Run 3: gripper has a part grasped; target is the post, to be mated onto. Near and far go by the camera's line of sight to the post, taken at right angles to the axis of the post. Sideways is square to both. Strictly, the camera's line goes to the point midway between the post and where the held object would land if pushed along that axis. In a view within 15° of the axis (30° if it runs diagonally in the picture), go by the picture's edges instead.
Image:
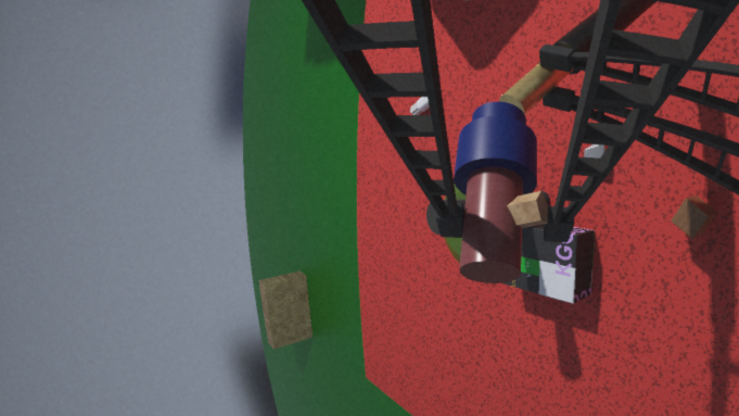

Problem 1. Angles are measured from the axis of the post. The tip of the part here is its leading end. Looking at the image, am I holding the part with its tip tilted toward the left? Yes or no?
Yes
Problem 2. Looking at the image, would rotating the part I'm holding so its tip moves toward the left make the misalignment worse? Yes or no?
Yes
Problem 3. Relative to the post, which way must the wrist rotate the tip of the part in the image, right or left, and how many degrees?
Right, 31 degrees
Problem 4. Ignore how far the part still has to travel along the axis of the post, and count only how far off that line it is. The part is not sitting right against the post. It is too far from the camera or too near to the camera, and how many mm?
Too near to the camera, by 3.4 mm.
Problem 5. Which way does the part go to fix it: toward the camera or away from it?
Away from the camera, 3.4 mm.
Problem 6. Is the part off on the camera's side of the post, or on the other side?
the camera's side
